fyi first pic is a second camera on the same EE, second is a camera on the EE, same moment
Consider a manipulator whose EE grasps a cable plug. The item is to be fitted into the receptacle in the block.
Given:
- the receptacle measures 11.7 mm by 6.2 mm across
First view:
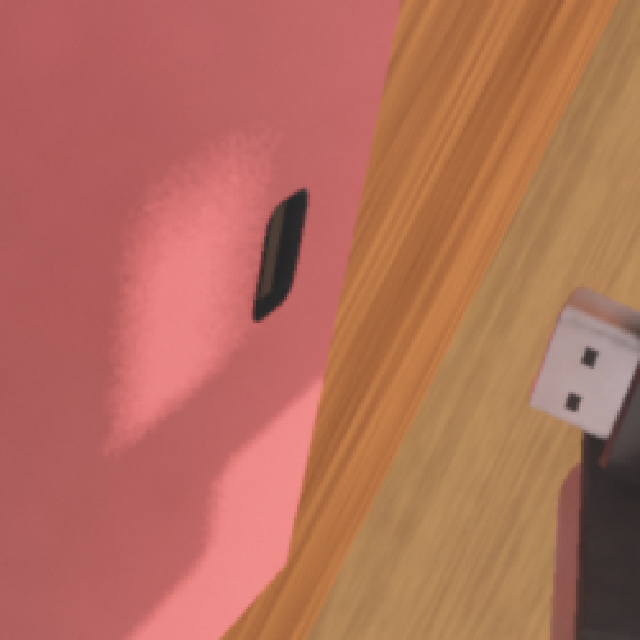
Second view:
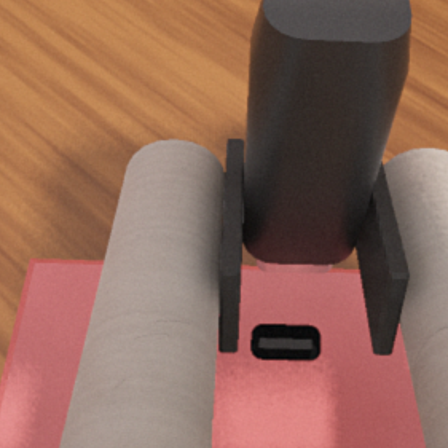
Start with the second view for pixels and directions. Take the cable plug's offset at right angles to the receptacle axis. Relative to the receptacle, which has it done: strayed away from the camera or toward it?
away
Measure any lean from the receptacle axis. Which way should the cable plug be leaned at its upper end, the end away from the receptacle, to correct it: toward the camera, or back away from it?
Toward the camera
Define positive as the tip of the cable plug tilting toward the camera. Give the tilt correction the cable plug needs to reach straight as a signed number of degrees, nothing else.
-2
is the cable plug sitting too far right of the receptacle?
no
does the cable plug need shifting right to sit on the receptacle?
yes
